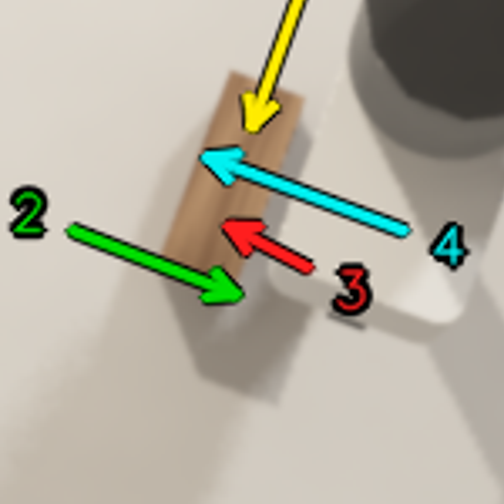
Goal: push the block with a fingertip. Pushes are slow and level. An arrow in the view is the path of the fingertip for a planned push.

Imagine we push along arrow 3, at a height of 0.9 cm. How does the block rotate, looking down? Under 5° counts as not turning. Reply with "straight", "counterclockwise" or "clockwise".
clockwise
